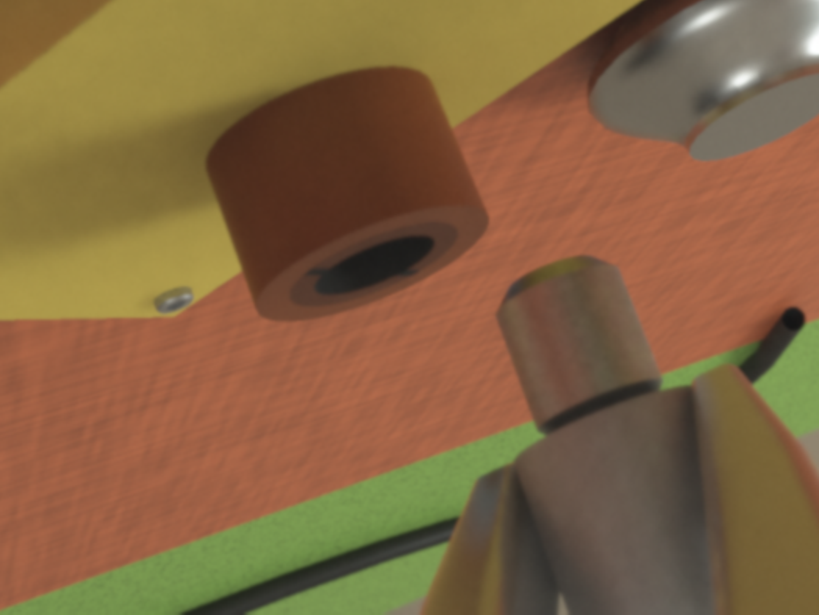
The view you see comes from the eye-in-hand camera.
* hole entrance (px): (374, 265)
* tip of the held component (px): (550, 274)
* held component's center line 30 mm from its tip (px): (678, 610)
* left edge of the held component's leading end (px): (507, 291)
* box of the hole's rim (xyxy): [314, 234, 434, 294]
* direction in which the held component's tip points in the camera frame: [-0.36, -0.86, 0.36]
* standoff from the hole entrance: 10.5 mm
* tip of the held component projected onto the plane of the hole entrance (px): (505, 170)

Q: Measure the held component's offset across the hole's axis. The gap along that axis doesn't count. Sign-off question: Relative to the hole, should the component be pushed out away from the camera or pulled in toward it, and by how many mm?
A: Out away from the camera, 11.0 mm

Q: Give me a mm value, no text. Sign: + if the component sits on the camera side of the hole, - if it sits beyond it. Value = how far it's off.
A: 11.0

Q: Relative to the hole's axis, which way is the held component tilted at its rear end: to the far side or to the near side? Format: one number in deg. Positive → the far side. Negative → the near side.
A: +1

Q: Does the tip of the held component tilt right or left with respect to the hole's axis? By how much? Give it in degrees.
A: right, 2°

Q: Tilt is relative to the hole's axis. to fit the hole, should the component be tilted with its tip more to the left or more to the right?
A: left
